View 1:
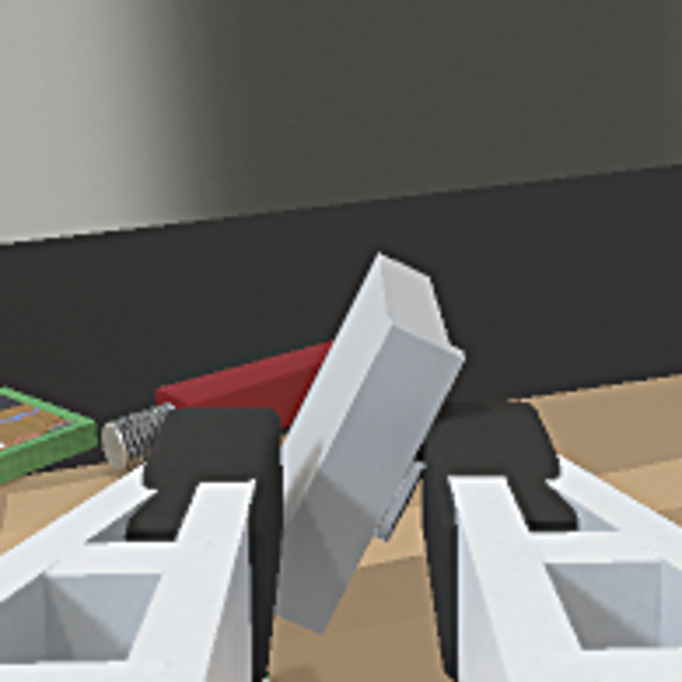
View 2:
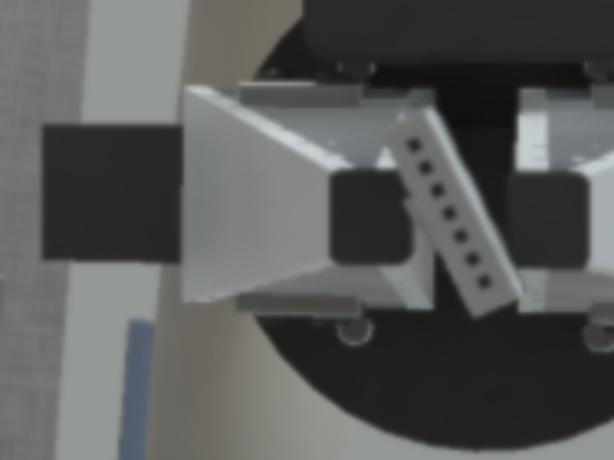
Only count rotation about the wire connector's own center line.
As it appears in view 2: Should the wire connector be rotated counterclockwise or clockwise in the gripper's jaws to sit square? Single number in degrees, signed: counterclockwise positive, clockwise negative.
-27.1

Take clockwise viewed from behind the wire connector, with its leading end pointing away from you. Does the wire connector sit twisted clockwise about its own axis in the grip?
Yes

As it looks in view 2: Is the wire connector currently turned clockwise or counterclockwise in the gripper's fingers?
Counterclockwise

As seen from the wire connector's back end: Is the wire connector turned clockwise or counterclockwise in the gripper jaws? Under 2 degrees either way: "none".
Clockwise
